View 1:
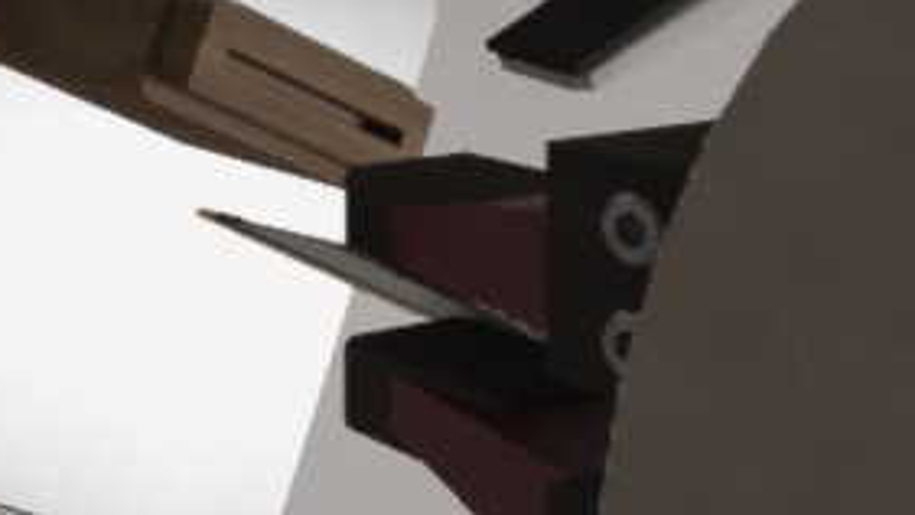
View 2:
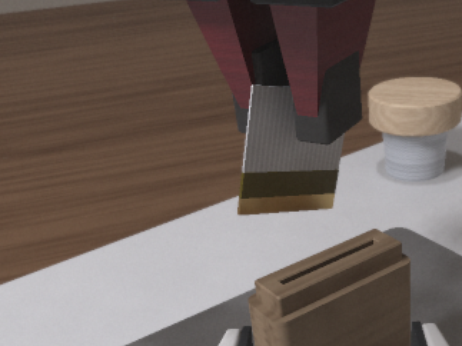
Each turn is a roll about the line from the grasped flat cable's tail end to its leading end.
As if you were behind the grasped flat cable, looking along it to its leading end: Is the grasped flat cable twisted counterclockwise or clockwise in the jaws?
Clockwise

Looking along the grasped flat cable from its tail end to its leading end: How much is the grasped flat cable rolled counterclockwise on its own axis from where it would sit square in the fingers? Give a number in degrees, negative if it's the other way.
-25

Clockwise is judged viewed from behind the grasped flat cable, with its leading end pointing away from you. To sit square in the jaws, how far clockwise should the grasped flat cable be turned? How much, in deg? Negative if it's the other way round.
-25
